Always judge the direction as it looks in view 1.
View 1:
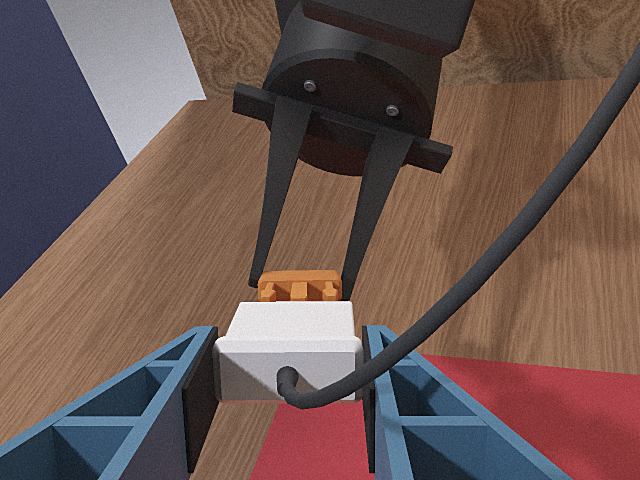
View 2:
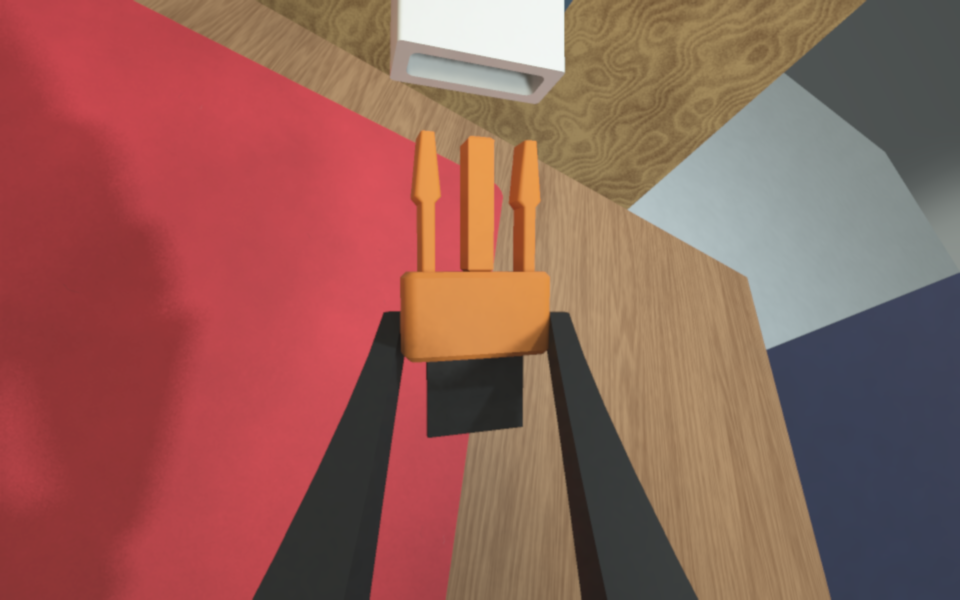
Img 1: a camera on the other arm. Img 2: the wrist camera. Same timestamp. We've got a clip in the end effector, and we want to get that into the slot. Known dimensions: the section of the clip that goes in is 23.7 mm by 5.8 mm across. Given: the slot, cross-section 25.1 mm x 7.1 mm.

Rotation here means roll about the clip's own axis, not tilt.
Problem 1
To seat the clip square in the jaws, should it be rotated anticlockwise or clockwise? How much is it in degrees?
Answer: Clockwise, 17°
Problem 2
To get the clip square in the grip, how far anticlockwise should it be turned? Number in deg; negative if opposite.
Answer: -17
